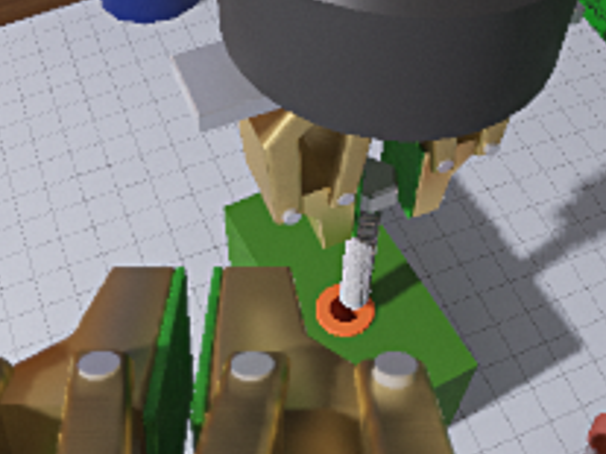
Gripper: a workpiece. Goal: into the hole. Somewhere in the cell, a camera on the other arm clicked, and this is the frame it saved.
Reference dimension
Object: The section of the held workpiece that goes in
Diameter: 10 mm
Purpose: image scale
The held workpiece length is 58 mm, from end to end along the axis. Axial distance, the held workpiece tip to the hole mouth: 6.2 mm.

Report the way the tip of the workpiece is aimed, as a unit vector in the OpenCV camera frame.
[-0.02, 0.60, 0.80]
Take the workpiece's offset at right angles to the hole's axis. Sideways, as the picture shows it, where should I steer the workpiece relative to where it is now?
Further left
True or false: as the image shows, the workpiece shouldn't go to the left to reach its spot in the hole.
False
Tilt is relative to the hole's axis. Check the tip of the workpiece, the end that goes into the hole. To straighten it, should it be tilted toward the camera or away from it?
Away from it
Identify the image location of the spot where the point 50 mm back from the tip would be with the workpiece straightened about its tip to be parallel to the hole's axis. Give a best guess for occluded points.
(365, 210)
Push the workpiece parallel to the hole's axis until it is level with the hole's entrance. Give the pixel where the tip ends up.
(352, 306)
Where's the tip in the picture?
(354, 297)
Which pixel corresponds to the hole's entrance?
(345, 308)
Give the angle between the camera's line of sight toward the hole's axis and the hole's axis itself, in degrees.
30°
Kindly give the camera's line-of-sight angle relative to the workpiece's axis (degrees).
38°
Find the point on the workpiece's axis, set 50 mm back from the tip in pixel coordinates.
(367, 194)
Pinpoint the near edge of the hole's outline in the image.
(343, 322)
